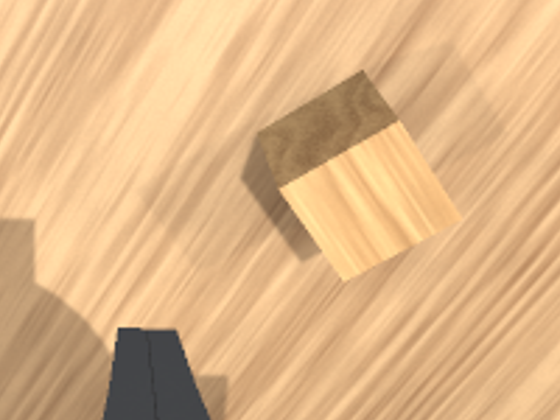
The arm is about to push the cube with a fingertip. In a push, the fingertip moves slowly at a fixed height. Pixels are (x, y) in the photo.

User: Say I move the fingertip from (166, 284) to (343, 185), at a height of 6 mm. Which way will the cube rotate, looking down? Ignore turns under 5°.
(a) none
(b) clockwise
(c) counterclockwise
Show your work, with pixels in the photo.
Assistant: In the photo, it goes mostly right.
The center of mass is at (353, 173). Projected to the push's height, it's at (343, 156).
The push's line passes below the center of mass.
Pushing right, below the center of mass, turns it counterclockwise.
Answer: c
